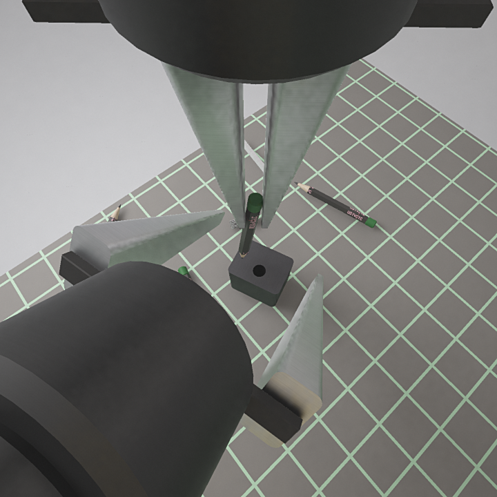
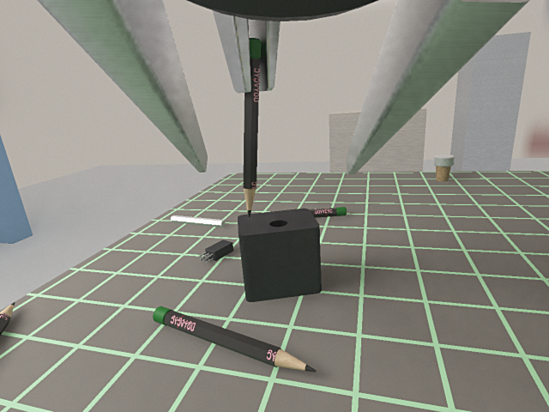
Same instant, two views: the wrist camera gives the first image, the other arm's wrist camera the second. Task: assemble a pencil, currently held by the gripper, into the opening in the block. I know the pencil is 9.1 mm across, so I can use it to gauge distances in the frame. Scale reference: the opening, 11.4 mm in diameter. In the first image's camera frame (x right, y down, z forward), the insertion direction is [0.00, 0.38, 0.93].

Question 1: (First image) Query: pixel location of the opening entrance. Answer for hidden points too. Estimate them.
[259, 270]

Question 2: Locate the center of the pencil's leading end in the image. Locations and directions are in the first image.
[242, 257]

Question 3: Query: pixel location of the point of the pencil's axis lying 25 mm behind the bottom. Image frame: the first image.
[244, 247]

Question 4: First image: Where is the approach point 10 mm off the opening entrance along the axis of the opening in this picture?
[259, 266]

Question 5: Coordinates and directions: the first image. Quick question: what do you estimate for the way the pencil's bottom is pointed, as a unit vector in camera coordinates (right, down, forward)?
[-0.11, 0.34, 0.94]

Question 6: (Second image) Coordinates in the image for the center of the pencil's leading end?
[249, 216]

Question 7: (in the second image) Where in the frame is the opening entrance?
[278, 223]

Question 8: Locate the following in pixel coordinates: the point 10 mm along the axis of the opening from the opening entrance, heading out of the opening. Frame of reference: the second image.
[277, 208]

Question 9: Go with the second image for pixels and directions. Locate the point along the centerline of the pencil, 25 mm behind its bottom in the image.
[249, 177]

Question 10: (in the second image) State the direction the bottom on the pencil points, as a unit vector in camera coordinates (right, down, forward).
[-0.04, 0.96, 0.29]

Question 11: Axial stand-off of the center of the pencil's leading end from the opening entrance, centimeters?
0.6 cm

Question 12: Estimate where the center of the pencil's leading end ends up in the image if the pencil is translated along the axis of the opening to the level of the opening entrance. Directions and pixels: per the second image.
[250, 225]

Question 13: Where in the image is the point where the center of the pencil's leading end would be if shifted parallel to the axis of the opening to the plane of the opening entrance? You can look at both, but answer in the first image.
[242, 260]

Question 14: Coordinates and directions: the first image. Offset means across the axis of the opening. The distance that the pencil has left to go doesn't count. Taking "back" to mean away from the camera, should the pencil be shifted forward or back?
forward

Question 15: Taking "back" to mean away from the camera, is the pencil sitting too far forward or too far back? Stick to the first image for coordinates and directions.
too far back

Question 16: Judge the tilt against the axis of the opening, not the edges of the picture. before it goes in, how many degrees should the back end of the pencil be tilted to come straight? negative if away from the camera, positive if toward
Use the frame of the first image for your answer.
-3°

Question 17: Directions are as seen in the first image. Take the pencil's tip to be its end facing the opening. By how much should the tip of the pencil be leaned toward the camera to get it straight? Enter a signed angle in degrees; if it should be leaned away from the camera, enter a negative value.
3°

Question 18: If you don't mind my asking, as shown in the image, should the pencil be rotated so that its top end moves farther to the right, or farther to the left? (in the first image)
Its top end should move 6° farther to the left.

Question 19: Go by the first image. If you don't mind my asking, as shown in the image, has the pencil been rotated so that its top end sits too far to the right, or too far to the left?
Its top end sits 6° too far to the right.

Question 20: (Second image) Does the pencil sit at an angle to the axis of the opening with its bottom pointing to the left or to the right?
left

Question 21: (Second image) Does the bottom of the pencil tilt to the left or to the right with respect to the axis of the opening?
left
